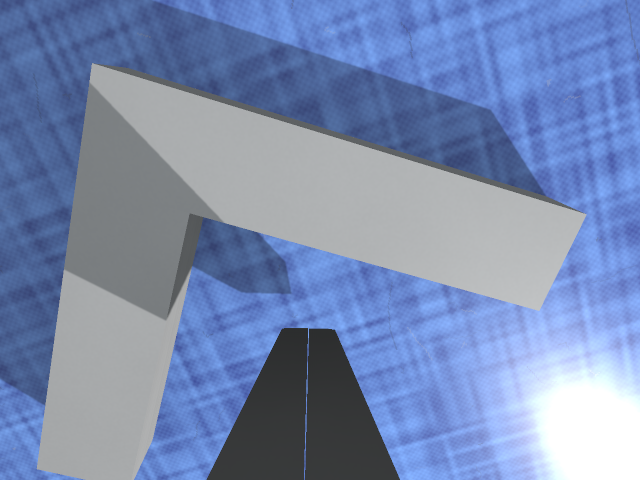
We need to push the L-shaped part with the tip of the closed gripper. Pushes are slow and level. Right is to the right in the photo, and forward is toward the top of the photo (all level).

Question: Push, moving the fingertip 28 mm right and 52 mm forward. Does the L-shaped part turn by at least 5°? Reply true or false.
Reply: true

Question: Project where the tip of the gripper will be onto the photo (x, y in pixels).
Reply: (445, 111)
